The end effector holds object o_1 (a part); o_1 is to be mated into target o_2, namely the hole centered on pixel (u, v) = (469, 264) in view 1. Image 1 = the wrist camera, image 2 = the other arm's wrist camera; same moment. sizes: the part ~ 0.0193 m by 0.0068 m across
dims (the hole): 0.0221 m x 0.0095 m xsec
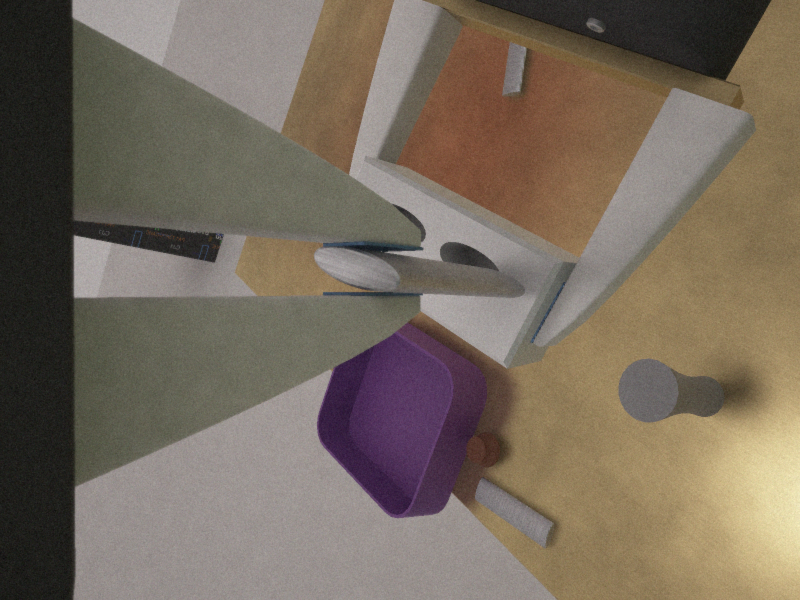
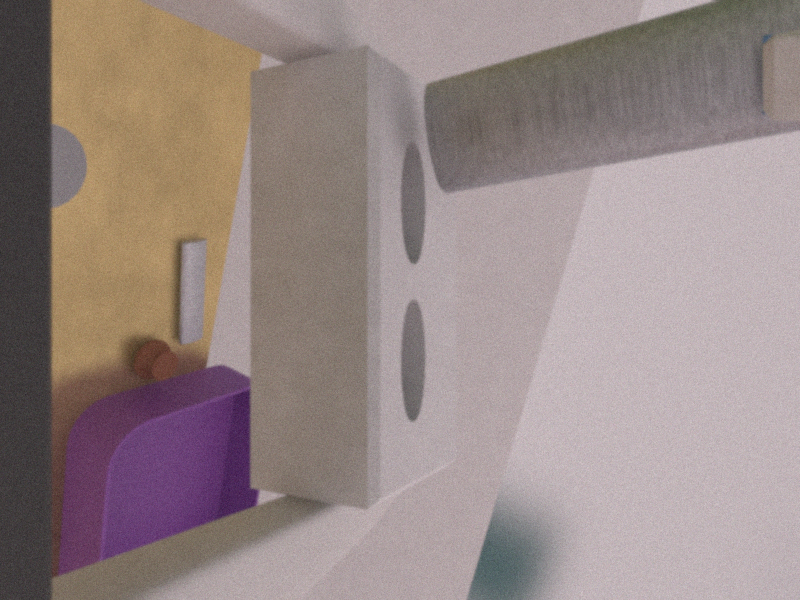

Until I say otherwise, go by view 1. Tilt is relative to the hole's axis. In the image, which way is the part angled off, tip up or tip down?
Tip down
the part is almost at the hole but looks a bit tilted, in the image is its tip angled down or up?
its tip is angled down.
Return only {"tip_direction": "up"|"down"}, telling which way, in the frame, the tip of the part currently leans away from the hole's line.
{"tip_direction": "down"}
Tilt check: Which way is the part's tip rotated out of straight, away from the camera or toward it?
The tip is rotated 5° away from the camera.
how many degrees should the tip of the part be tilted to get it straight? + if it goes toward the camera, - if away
+5°
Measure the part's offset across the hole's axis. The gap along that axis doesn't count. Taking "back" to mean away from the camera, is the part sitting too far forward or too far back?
too far forward
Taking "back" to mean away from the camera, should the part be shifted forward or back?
back
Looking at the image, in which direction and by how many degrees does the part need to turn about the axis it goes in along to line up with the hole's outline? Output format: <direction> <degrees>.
clockwise 12
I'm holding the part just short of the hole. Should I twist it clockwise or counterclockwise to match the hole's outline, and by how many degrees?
Clockwise, 12 degrees.
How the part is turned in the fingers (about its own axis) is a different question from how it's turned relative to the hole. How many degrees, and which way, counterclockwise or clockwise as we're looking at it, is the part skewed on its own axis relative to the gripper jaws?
16 degrees clockwise
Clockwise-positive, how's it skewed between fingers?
+16°
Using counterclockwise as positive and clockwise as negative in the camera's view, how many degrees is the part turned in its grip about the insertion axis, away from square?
-16°
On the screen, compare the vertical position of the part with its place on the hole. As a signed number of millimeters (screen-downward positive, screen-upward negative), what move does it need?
-4.7 mm
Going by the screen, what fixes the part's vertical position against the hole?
Bring it higher
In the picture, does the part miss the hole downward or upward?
It misses downward in the picture.
